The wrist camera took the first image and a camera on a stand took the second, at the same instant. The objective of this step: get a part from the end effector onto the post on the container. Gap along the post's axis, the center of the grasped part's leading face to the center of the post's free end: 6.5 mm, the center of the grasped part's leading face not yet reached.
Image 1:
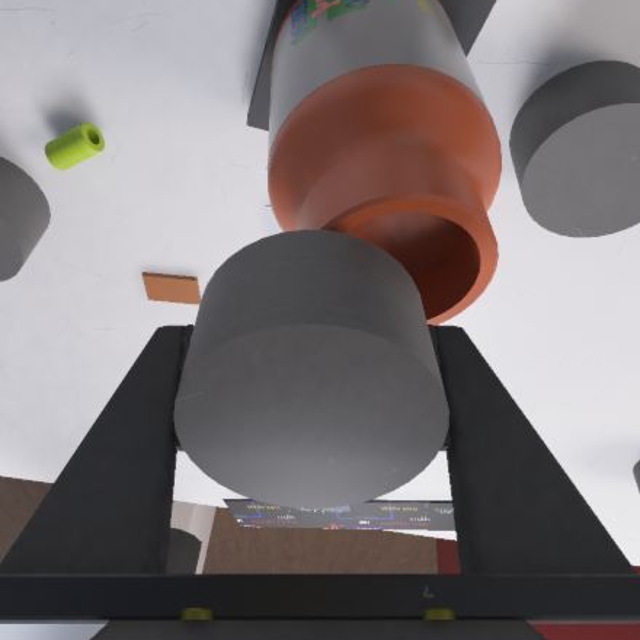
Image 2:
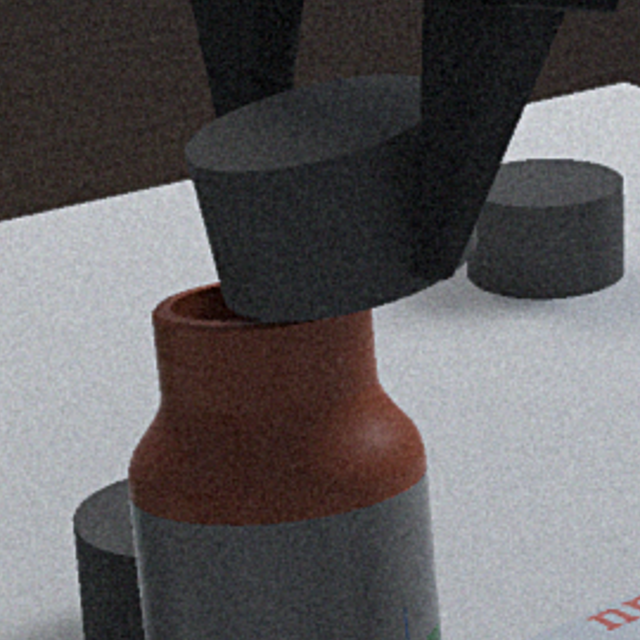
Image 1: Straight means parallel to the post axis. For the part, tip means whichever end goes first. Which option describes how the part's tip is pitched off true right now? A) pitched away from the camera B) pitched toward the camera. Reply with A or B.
A
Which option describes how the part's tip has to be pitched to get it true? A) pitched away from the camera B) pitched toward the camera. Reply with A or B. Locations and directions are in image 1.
B
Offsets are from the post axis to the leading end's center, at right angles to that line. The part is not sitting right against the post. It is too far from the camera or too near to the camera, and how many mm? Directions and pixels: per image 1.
Too far from the camera, by 6 mm.
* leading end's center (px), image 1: [310, 326]
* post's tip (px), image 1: [398, 275]
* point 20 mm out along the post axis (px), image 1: [411, 354]
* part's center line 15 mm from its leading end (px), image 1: [310, 377]
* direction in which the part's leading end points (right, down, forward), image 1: [0.03, -0.62, 0.78]
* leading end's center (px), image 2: [350, 267]
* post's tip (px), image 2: [260, 299]
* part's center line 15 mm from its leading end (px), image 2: [330, 188]
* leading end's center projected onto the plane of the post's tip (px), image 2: [353, 303]
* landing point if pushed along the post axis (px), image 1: [309, 303]
